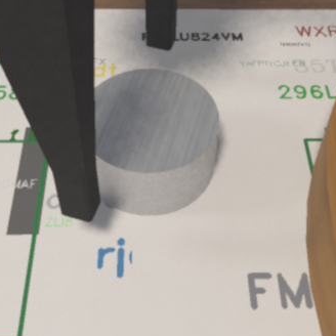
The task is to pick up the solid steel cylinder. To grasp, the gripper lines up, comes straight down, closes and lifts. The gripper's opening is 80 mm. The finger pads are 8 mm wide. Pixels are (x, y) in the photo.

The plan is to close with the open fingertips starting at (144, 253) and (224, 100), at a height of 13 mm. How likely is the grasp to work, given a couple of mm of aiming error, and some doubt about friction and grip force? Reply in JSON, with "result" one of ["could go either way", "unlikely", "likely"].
{"result": "could go either way"}
